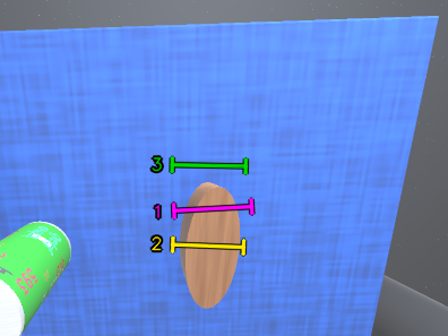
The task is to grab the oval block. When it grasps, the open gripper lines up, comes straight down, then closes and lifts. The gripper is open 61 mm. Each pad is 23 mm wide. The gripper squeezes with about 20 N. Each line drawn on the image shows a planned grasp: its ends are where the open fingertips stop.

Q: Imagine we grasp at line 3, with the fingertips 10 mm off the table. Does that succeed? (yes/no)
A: no
